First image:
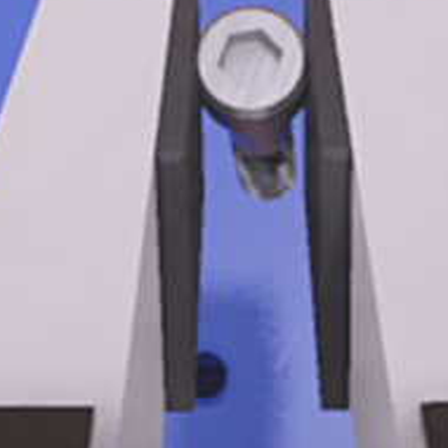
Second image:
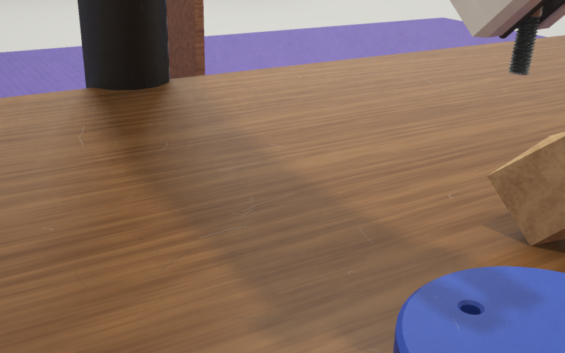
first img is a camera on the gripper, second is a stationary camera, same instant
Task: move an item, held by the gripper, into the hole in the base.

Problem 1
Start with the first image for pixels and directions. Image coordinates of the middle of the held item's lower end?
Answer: (267, 173)
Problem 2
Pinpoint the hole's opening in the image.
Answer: (205, 374)
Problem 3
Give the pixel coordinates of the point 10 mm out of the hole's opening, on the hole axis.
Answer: (202, 365)
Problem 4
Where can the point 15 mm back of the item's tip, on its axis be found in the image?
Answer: (259, 118)
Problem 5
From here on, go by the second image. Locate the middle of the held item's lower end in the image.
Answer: (518, 73)
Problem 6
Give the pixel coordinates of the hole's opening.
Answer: (471, 307)
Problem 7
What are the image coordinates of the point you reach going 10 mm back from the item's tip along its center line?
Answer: (527, 31)
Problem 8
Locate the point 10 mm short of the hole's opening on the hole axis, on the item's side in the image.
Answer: (475, 278)
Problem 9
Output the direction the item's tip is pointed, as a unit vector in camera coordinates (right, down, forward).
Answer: [-0.07, 0.93, 0.36]
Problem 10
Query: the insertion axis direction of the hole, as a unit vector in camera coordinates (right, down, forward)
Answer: [-0.02, 0.93, 0.37]
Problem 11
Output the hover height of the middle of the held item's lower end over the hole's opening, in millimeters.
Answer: 73.7
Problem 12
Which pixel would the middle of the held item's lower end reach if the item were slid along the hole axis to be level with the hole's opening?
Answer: (478, 329)
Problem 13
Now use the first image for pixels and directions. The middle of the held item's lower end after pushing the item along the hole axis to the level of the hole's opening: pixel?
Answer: (264, 308)
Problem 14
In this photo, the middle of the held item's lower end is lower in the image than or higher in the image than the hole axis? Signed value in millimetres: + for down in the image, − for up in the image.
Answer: -8.2
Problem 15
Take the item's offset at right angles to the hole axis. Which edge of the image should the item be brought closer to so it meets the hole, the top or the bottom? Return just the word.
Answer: bottom
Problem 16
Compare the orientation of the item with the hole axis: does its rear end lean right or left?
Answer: Left
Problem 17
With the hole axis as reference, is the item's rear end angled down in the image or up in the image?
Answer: Up
